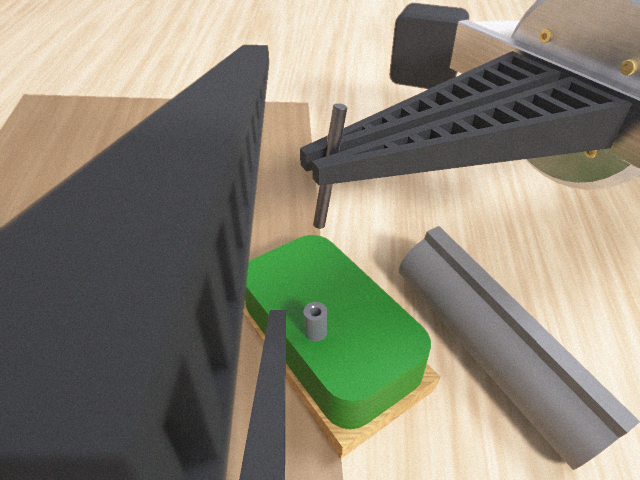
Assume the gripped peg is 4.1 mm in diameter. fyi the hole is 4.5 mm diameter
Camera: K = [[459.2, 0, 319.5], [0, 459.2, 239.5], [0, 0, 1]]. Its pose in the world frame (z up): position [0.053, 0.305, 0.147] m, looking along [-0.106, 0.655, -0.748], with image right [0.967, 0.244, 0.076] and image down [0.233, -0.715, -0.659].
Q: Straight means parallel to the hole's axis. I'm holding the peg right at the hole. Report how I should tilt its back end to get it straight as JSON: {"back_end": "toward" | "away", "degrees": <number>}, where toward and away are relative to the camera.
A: {"back_end": "toward", "degrees": 3}
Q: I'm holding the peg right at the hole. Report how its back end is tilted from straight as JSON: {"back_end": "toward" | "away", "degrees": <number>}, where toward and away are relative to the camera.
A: {"back_end": "away", "degrees": 3}
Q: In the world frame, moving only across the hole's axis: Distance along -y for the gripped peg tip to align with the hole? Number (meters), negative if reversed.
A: 0.0023
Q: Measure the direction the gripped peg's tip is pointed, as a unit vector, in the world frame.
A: [-0.02, -0.18, -0.98]
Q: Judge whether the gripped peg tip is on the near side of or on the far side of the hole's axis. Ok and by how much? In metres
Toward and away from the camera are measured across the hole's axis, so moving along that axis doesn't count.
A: far side, 0.0020 m
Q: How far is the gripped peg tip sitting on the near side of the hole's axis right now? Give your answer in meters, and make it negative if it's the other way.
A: -0.0020
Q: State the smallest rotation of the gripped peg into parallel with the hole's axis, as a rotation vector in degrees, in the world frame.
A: [5, -7, 1]
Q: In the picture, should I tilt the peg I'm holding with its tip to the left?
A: No
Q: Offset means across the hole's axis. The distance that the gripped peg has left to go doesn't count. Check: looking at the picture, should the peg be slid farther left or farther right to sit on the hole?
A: Farther left
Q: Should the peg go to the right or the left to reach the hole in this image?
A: The left
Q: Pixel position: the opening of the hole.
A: (315, 311)
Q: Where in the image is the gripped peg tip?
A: (319, 225)
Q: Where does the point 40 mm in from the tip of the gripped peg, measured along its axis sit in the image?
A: (339, 110)
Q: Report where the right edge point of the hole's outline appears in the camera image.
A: (321, 311)
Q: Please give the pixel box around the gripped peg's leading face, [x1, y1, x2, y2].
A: [312, 221, 325, 229]
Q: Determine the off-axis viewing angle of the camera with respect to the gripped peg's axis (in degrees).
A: 54 degrees
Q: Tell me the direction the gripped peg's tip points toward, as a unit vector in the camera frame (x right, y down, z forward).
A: [-0.14, 0.77, 0.62]
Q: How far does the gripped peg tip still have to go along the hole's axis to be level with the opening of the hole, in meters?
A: 0.0416 m
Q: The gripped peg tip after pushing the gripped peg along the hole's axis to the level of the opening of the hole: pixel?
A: (319, 307)
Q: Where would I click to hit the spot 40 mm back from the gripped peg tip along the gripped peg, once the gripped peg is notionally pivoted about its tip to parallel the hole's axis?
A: (318, 112)
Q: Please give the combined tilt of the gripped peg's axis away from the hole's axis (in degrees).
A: 9 degrees
